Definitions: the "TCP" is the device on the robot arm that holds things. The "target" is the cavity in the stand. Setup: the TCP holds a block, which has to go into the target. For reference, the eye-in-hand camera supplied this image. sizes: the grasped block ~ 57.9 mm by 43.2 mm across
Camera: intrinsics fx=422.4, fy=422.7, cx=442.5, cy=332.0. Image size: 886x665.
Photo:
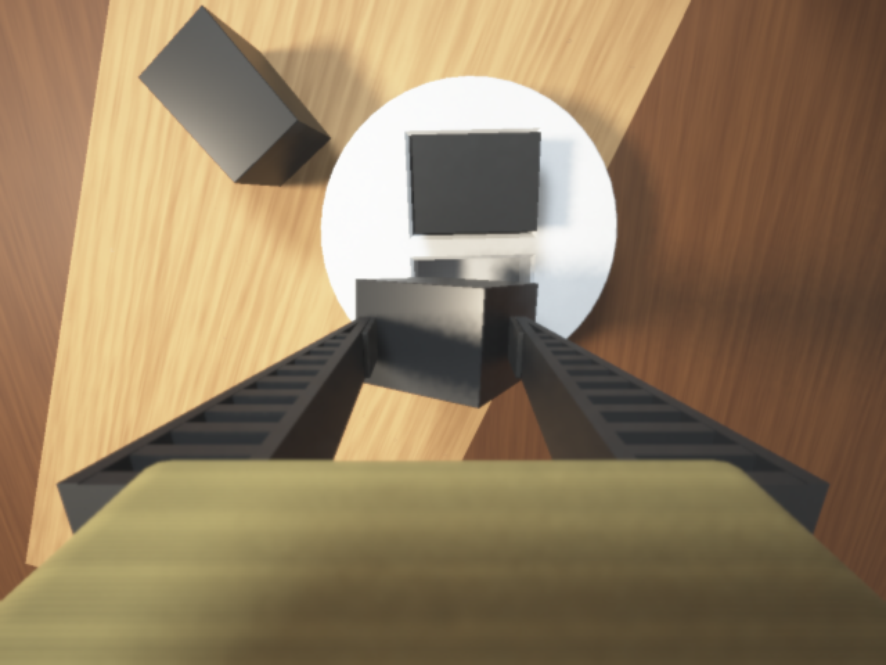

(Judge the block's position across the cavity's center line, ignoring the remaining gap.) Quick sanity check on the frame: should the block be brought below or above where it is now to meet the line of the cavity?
Above
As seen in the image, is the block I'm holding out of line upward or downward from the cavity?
downward
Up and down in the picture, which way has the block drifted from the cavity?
Down
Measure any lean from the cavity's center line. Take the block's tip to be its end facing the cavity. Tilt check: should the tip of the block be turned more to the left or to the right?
left
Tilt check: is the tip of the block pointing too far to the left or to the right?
right
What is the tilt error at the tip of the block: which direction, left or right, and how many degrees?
Right, 29.6°
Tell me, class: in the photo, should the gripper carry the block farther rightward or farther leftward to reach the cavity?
It should carry it farther leftward.
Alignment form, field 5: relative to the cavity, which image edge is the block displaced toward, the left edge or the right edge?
Right edge
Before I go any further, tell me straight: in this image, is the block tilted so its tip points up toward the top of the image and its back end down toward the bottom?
No
